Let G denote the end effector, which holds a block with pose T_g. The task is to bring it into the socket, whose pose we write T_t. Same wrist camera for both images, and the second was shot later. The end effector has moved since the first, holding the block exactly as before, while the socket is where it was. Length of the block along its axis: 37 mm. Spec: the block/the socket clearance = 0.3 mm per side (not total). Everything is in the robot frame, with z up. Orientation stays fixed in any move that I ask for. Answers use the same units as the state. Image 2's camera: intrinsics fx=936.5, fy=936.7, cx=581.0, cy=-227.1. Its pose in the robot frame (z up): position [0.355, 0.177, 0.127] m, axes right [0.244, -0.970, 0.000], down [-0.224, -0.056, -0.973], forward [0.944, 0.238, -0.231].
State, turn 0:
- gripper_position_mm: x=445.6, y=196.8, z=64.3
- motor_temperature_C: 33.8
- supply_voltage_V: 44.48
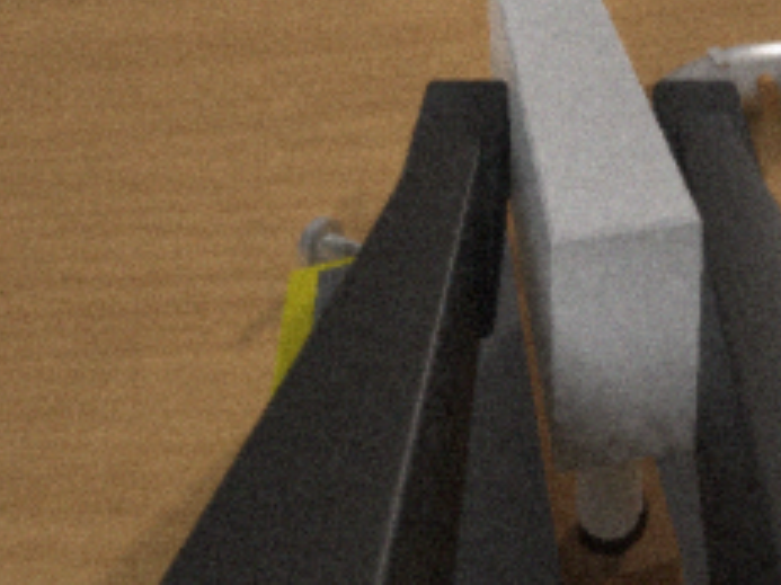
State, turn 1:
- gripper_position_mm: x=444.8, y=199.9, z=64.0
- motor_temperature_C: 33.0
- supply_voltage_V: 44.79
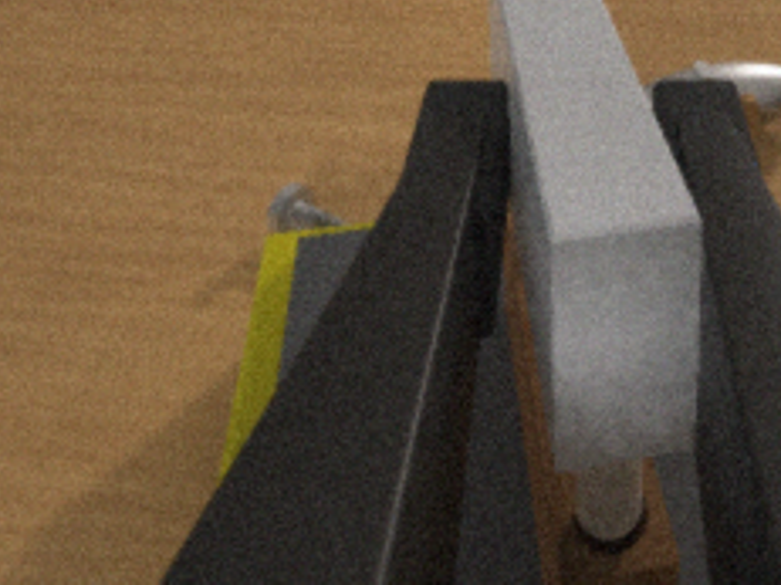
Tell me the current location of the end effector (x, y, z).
x=444.8, y=199.9, z=64.0
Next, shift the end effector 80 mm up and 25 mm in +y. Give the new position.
x=444.8, y=224.9, z=144.0
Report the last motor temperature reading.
33.0 C
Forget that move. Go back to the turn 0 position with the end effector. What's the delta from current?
x=0.8, y=-3.1, z=0.3
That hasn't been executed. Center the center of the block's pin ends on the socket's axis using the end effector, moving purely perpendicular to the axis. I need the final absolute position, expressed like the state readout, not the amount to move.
x=444.7, y=199.7, z=64.0
